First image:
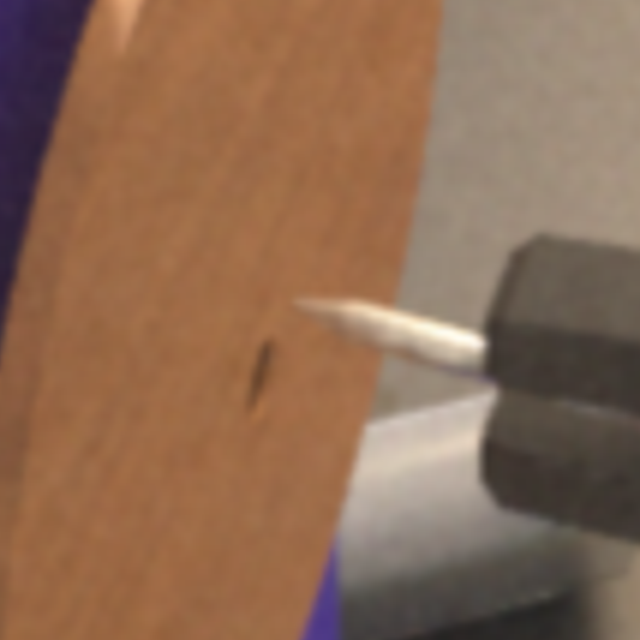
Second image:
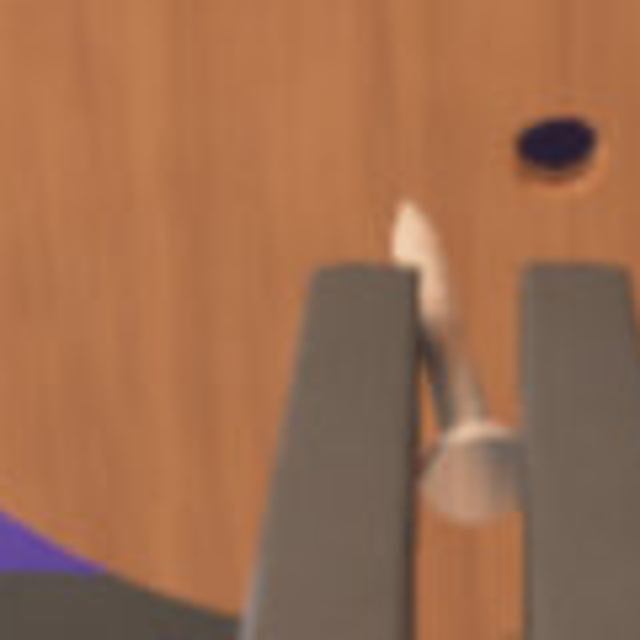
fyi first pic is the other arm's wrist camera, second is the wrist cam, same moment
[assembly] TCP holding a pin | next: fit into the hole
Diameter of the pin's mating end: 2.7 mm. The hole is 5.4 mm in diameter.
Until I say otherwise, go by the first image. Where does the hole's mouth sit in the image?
(262, 380)
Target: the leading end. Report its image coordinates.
(294, 305)
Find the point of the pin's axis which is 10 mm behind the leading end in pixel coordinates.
(442, 348)
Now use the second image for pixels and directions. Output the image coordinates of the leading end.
(406, 203)
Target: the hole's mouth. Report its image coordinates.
(558, 155)
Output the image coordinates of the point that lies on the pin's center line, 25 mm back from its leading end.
(473, 457)
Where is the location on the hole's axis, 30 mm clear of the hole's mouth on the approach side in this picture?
(593, 481)
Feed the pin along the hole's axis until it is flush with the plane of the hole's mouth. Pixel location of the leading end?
(406, 177)
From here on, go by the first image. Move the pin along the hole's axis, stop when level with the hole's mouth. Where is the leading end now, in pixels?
(253, 296)
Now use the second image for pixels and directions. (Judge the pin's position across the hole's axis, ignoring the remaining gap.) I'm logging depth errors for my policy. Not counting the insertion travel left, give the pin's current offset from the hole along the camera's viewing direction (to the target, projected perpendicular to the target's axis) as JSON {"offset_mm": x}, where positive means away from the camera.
{"offset_mm": 1.0}
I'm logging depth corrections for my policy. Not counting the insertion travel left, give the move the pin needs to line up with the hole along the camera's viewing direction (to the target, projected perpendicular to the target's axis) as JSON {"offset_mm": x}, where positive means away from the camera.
{"offset_mm": -1.0}
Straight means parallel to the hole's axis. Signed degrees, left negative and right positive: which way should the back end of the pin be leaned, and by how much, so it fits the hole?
-8°
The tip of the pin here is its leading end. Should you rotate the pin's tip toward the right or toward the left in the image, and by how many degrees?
Toward the right, 8°
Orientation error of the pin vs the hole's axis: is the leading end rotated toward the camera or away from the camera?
away
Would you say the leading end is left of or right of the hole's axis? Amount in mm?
left, 9.4 mm
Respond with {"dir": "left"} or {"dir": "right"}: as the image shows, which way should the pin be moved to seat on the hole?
{"dir": "right"}
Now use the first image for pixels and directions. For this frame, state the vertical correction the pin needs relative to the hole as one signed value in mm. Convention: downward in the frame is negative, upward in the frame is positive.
-5.3 mm
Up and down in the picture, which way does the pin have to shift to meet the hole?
Down
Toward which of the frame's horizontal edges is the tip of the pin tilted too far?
Toward the top edge
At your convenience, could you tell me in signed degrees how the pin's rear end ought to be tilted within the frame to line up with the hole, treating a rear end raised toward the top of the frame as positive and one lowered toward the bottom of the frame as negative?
+3°
